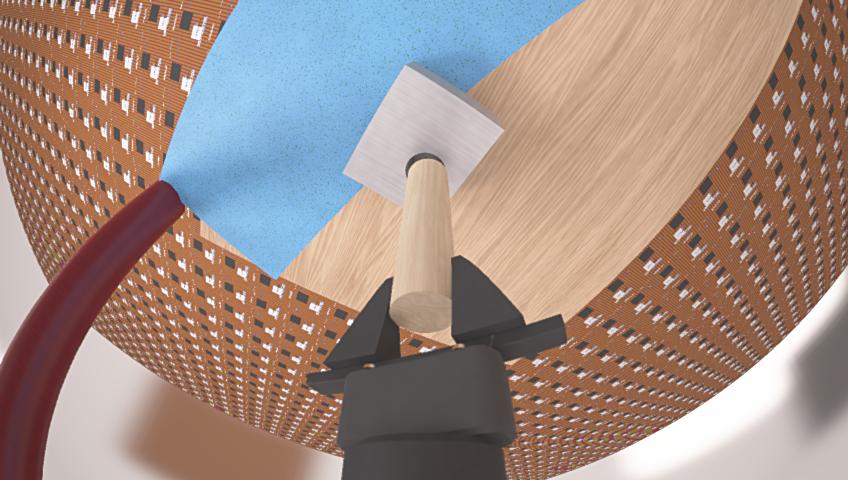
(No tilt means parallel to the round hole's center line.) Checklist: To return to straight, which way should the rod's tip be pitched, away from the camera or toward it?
The tip should be pitched 3° away from the camera.
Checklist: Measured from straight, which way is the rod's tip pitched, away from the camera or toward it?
The tip is pitched 3° toward the camera.
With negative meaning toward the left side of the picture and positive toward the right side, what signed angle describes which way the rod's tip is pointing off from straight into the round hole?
-3°
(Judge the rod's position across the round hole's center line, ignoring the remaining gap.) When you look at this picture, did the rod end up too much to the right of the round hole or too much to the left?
right
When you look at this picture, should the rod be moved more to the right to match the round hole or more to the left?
left
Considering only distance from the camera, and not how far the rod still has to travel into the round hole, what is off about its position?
It is too close to the camera
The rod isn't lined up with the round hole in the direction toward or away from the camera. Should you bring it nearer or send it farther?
Farther
